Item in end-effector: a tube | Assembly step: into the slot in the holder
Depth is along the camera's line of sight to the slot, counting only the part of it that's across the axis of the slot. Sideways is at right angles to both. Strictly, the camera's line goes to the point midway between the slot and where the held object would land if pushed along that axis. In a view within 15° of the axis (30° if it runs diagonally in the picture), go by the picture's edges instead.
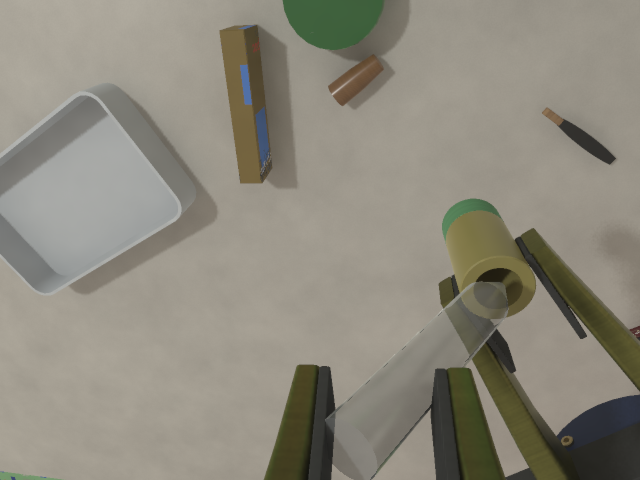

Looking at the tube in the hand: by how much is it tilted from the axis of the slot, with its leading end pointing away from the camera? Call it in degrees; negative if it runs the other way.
17
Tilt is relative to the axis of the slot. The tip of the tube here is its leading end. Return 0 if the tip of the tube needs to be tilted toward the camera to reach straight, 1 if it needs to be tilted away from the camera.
0
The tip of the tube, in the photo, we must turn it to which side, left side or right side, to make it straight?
left
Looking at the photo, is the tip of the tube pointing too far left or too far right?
It's pointing too far right.
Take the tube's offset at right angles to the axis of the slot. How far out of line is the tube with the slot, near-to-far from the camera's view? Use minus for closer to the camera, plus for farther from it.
-2 mm
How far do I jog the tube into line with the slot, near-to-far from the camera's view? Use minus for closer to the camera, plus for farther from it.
+2 mm
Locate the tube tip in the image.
(499, 287)
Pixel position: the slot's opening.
(497, 289)
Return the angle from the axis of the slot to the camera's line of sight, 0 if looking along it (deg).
33 degrees
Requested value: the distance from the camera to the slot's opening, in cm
15.8 cm
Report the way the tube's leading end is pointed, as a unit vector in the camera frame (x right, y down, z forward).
[0.62, -0.32, 0.72]
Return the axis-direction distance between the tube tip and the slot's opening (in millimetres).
2 mm
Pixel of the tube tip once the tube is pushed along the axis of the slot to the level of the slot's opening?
(498, 283)
